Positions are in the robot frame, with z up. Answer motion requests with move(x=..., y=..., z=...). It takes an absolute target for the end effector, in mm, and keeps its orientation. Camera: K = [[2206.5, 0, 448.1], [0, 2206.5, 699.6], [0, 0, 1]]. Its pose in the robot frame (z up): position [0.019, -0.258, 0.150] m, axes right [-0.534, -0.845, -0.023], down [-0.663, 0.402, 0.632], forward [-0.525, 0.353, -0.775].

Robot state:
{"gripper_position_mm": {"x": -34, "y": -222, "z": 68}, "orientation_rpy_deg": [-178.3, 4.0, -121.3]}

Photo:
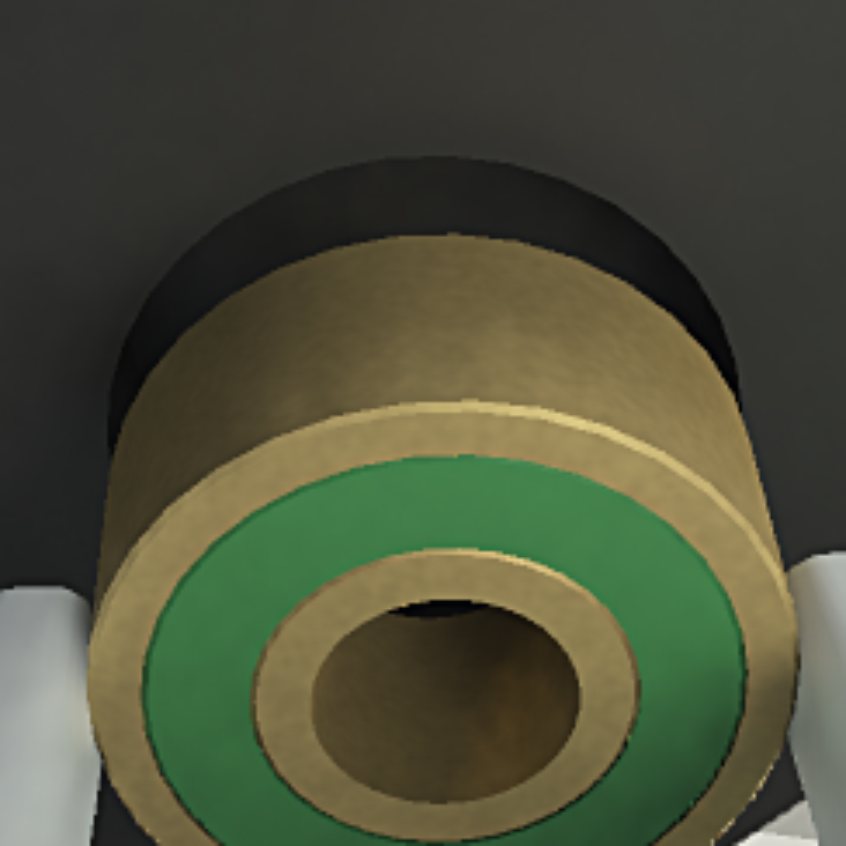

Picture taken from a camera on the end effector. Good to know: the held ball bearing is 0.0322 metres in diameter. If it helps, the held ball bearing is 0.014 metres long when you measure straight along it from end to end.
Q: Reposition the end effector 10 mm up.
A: move(x=-34, y=-222, z=78)
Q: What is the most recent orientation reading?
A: [-178.3, 4.0, -121.3]
